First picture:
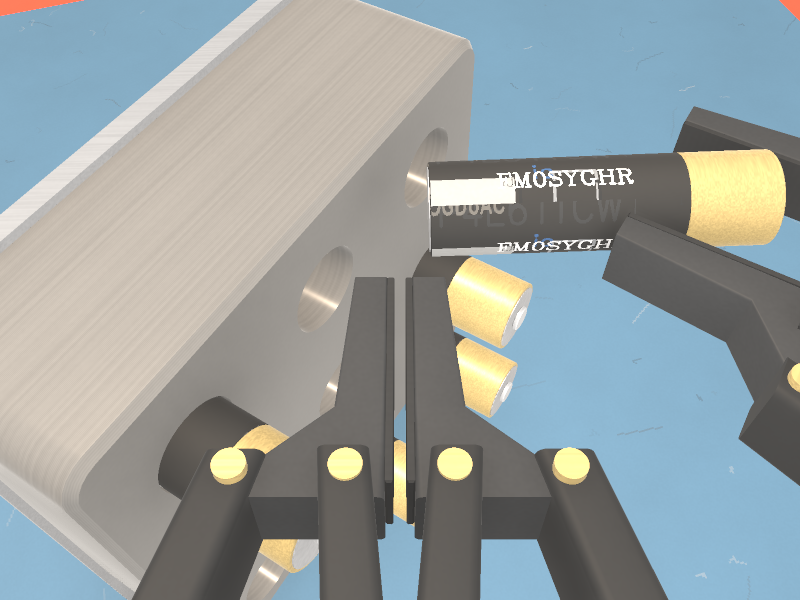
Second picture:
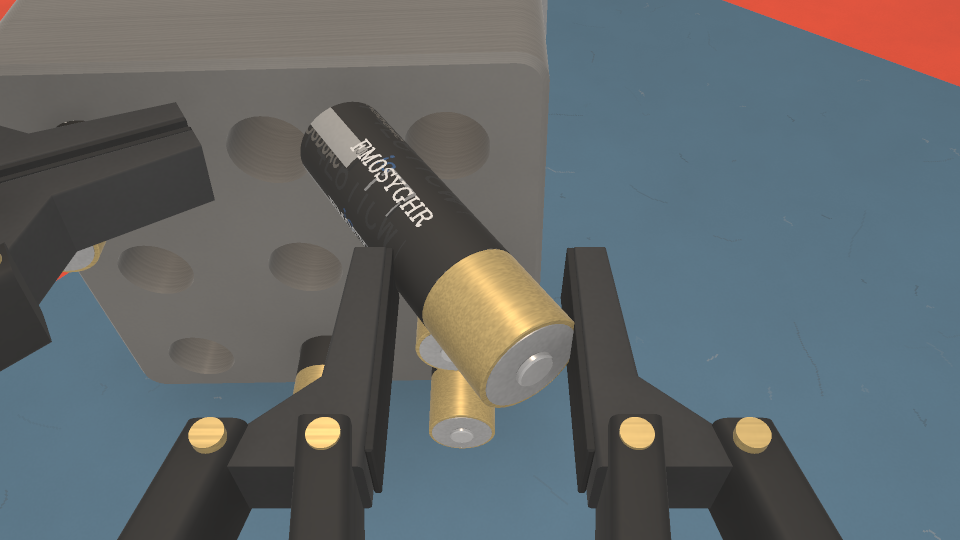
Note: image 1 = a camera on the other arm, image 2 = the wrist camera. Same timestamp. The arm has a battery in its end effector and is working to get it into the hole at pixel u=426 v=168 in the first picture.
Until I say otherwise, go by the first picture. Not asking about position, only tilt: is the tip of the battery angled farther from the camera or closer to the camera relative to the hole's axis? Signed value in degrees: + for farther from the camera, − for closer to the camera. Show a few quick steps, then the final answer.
If it were straight, the battery would be seen about 70° from end-on
It's seen about 91° from end-on
Its tail end leans 91 - 70 = 21° farther from the camera, so its tip points closer to the camera
Answer: -21
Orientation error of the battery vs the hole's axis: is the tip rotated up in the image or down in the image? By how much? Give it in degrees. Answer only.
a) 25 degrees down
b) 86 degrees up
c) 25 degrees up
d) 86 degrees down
a
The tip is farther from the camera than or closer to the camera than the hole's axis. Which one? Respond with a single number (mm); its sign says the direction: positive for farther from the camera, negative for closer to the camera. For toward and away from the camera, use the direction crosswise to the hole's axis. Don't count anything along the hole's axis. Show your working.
The first picture: tip at (428, 209), hole at (426, 168)
The second picture: tip at (342, 141), hole at (447, 147)
Let g be the gap along the axis, d the offset away from the first picture's camera, and s the offset downward in the first picture
s ≈ 7.8 mm
In the first picture it looks 3.4 mm out along the axis: 0.93 g + 0.36 d - 0.01 s = 3.4
In the second picture it looks -20.8 mm across the axis (right is positive): 0.7 d - 0.71 s = -20.8
Solving: g = 12.2 mm, d = -21.8 mm
Answer: -21.8
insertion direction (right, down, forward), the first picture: [-0.85, -0.42, 0.32]
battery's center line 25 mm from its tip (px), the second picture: (403, 213)
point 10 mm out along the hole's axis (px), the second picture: (445, 177)
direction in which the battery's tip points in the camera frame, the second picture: [-0.54, -0.62, 0.57]
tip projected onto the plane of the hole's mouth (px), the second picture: (349, 104)
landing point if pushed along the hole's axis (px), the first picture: (376, 186)
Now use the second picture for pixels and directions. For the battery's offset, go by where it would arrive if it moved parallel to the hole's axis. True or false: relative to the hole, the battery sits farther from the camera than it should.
False
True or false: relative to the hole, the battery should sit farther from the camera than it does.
True
